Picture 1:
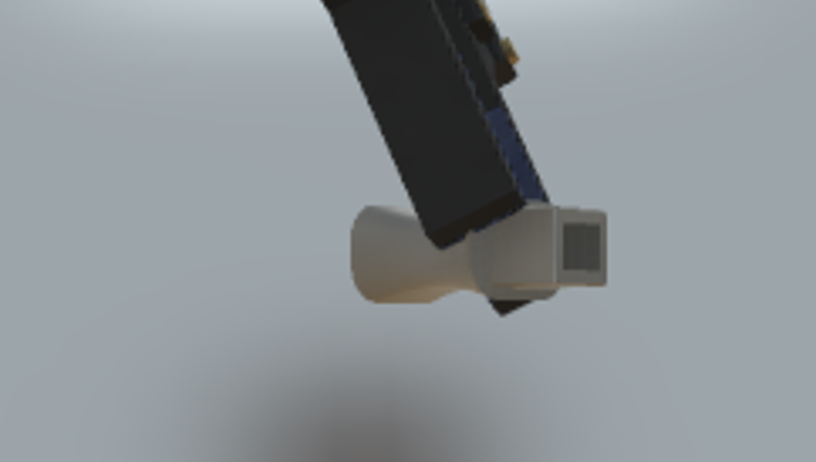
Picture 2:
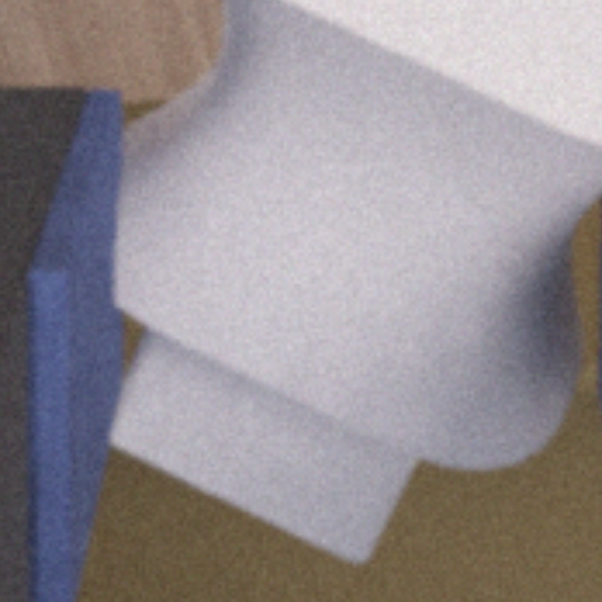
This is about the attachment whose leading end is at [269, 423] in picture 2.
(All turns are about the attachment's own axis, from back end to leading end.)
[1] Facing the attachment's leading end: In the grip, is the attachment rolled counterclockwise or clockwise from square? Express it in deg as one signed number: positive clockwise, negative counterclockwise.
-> -19
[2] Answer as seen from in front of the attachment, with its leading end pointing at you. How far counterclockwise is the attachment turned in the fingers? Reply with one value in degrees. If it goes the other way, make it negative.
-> 19
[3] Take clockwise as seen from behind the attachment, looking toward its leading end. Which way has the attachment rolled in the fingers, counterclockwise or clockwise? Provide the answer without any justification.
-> Clockwise
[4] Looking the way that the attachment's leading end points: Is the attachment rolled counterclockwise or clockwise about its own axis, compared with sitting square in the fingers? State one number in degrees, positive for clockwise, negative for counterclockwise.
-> 19
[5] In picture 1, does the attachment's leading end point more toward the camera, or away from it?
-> Toward
